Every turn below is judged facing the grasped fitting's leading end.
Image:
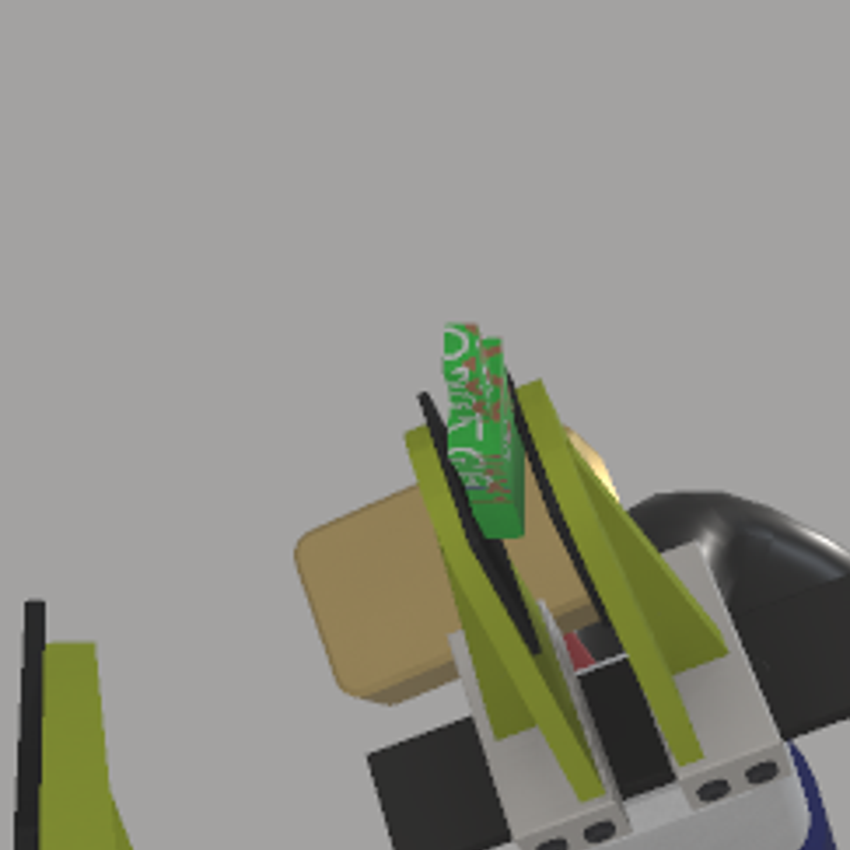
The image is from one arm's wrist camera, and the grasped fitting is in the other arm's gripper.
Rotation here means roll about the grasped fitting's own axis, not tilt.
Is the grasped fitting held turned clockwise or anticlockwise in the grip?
clockwise

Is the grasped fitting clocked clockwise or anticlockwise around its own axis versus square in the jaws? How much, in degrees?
clockwise, 19°
